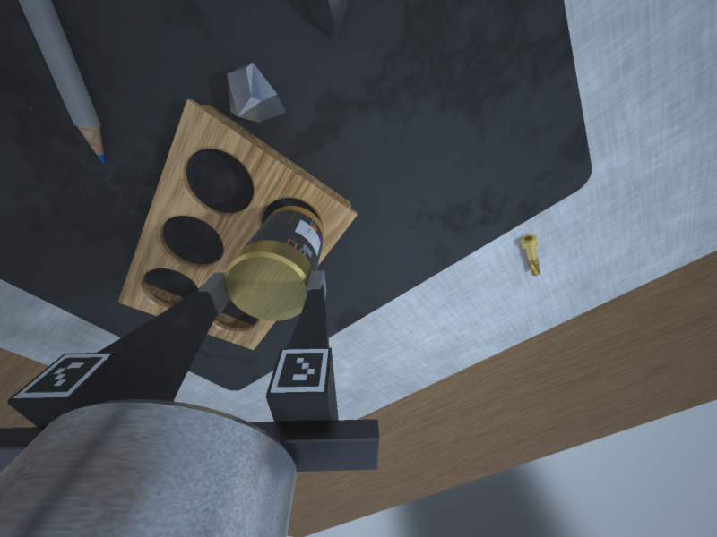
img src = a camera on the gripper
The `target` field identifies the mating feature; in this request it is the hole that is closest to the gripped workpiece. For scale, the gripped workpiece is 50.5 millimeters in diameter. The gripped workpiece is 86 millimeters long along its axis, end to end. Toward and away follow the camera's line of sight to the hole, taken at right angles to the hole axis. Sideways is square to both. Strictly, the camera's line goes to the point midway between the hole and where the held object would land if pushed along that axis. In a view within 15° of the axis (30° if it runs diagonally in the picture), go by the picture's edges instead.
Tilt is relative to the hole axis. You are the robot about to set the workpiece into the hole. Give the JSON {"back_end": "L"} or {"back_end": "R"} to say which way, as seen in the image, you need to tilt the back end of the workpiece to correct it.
{"back_end": "R"}
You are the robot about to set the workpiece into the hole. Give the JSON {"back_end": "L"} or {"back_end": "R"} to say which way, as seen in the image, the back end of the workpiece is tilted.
{"back_end": "L"}
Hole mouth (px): (291, 227)
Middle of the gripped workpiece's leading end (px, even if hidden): (295, 233)
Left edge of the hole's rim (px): (261, 217)
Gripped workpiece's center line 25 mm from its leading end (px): (289, 245)
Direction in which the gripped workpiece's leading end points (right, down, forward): [-0.02, -0.52, 0.85]
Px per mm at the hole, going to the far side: 1.0
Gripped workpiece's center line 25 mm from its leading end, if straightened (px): (291, 246)
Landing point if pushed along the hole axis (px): (296, 229)
